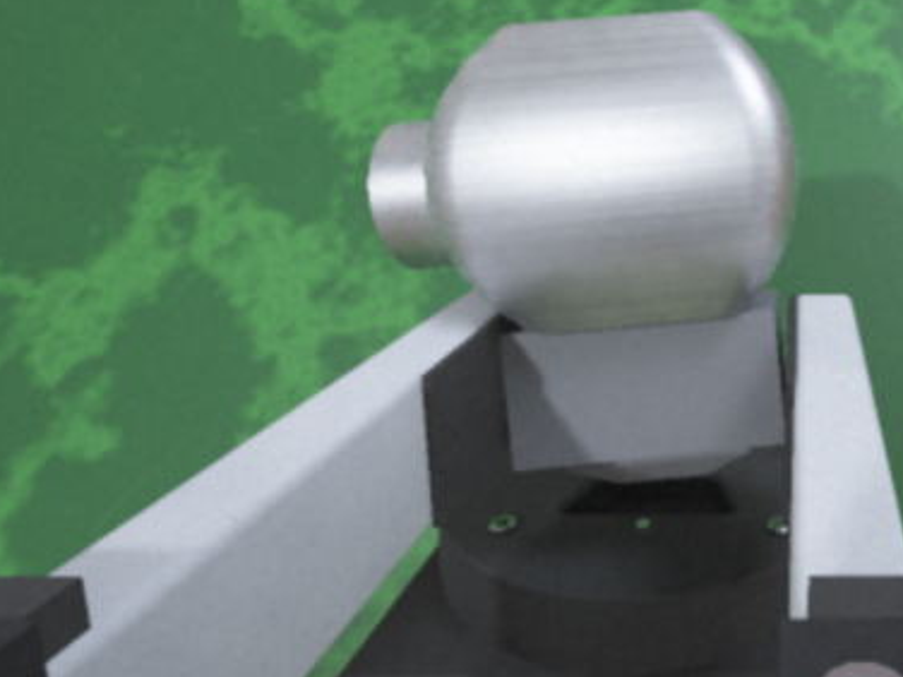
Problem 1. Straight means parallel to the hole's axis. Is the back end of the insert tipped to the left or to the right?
left

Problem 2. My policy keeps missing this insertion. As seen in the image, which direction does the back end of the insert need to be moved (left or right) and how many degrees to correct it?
Right, 5 degrees

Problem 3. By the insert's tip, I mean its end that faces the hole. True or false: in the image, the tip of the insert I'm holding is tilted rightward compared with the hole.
True

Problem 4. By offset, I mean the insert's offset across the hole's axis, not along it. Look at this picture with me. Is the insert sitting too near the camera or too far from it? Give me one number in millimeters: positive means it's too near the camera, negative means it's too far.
+16.0 mm

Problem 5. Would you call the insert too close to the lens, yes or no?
Yes

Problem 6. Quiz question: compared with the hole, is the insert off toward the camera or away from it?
Toward it

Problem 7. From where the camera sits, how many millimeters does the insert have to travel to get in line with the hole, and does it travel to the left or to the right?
2.3 mm, to the left

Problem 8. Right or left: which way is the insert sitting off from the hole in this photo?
right

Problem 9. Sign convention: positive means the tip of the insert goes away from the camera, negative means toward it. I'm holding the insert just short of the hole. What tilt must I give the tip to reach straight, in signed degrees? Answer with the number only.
9

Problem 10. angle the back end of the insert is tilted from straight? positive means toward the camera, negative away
-9°
